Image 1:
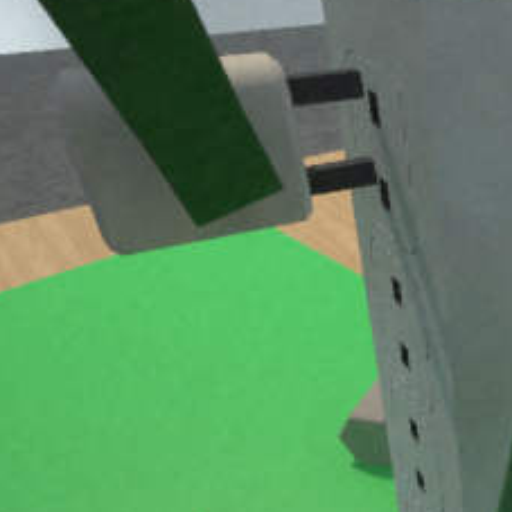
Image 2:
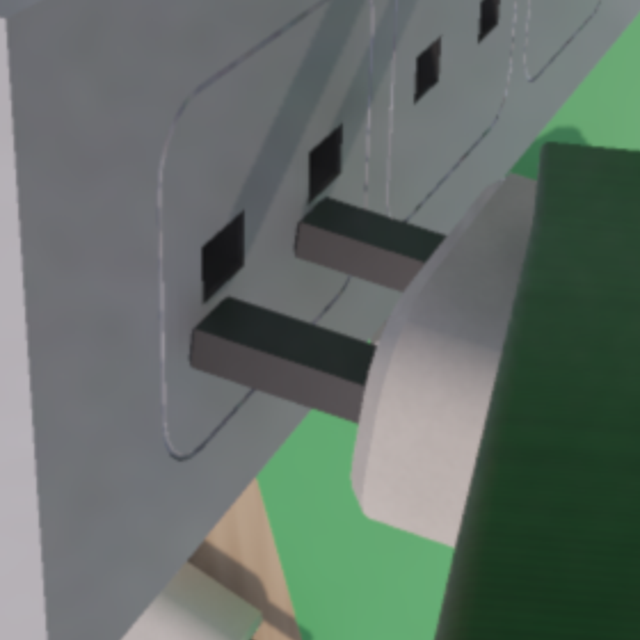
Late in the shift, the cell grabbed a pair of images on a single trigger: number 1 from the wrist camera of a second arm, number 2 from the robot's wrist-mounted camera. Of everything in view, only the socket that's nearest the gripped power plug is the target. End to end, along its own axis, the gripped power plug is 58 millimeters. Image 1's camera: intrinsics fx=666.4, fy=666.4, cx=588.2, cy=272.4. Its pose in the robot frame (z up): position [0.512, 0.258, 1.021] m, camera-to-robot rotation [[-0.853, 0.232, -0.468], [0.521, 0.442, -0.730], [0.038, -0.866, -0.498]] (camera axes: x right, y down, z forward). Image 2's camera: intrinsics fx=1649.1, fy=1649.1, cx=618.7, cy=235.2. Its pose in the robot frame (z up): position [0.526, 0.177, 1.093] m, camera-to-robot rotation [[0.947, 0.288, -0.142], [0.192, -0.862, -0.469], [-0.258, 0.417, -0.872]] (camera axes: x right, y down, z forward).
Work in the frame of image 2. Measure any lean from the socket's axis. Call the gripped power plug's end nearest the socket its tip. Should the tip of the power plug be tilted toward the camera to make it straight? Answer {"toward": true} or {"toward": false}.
{"toward": false}

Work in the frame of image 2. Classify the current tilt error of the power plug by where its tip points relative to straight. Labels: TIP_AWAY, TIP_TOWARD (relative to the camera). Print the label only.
TIP_TOWARD

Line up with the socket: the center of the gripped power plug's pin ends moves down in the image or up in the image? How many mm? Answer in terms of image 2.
Up, 6.5 mm

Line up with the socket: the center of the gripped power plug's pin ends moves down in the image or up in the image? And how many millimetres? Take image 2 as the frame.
Up, 6.5 mm

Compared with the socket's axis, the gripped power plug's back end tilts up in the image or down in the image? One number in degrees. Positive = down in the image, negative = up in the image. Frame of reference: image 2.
5

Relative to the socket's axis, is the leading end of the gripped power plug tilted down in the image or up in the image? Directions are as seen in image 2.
Up

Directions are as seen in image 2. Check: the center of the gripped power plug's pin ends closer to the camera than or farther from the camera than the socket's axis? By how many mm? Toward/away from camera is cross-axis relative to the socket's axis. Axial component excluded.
Closer, 2.2 mm
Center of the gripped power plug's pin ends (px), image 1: [367, 127]
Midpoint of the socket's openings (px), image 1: [379, 153]
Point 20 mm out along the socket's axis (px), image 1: [294, 168]
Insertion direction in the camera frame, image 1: [0.80, -0.27, 0.53]
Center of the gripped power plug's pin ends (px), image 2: [258, 273]
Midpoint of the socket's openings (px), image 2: [277, 207]
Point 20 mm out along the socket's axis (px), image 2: [476, 251]
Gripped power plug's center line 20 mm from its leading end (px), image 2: [458, 340]
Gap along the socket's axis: 0.6 mm
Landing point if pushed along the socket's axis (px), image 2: [252, 272]
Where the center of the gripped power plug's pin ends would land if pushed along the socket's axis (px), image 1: [370, 127]

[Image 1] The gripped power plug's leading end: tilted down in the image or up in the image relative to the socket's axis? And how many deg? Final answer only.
Down, 1°

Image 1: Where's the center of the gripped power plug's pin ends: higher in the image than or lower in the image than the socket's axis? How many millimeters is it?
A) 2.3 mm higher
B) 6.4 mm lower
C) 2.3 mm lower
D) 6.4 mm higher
D

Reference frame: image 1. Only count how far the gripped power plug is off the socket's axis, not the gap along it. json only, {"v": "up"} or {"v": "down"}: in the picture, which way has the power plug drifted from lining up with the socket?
{"v": "up"}
